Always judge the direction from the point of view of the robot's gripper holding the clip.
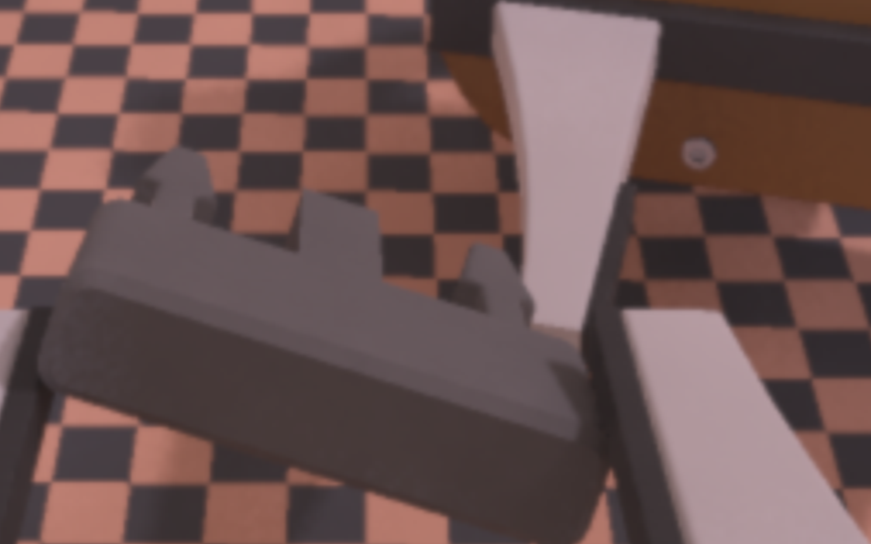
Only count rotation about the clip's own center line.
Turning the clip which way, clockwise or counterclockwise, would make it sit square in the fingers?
Counterclockwise
